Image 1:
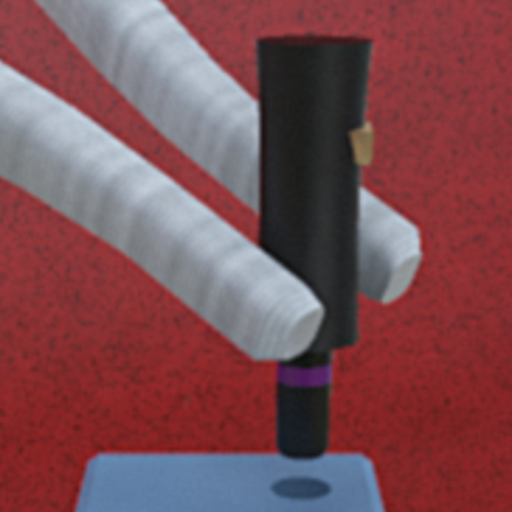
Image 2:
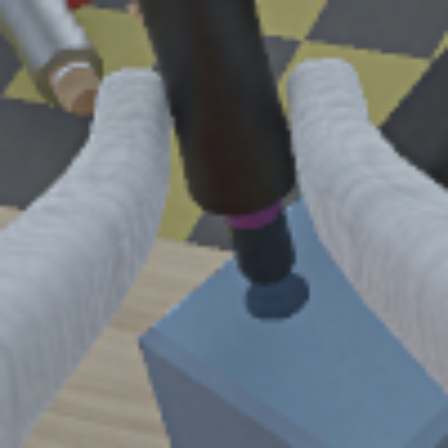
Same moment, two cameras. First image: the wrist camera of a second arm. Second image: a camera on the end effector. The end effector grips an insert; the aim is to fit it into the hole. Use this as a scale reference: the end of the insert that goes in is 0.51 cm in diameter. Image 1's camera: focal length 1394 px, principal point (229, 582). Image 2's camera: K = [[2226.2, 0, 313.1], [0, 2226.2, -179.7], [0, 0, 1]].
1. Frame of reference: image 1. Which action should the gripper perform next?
It's lined up and straight, so push it straight in.
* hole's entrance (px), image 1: (300, 488)
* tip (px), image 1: (302, 452)
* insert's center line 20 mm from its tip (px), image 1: (308, 240)
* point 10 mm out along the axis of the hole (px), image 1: (303, 388)
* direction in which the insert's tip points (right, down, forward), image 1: [-0.01, 0.90, 0.44]
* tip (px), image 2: (268, 266)
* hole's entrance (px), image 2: (276, 295)
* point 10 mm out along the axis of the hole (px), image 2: (255, 214)
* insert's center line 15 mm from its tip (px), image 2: (234, 141)
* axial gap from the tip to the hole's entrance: 3.6 mm
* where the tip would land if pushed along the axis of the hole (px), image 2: (276, 295)
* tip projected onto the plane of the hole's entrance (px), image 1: (301, 488)
